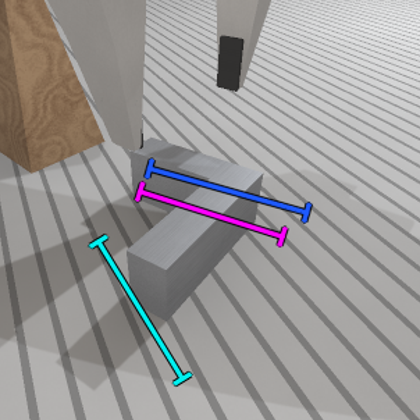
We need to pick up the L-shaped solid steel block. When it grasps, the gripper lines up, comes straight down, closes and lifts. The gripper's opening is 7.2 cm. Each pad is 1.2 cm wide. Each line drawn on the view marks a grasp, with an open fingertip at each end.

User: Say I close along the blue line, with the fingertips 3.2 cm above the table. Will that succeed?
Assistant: No
